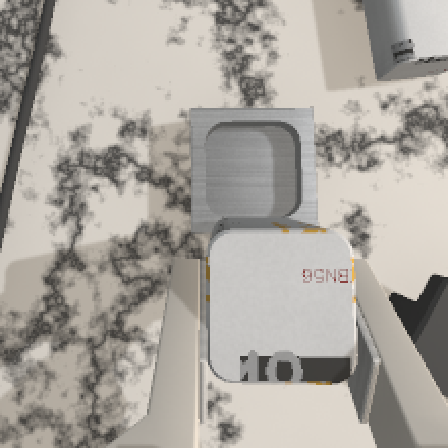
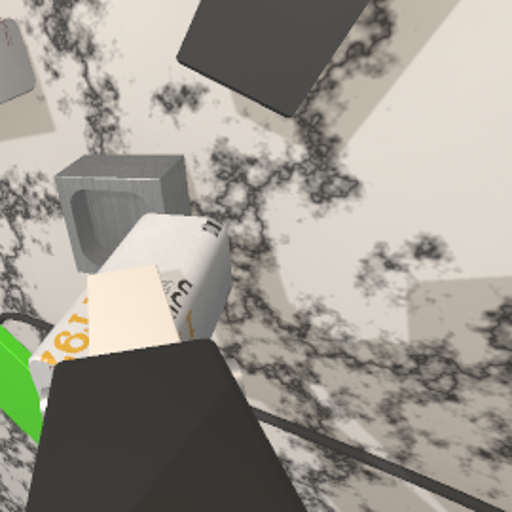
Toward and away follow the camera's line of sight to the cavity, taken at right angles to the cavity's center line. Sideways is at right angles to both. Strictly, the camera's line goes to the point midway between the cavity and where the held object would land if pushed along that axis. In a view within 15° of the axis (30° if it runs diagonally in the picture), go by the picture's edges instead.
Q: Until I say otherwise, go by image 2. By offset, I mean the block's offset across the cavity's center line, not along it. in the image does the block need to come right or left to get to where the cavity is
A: left
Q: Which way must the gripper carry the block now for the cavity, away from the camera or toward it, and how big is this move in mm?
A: Away from the camera, 19.1 mm.
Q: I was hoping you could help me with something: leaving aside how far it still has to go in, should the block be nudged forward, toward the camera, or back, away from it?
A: back
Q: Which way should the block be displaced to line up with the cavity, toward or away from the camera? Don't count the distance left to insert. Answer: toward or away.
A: away
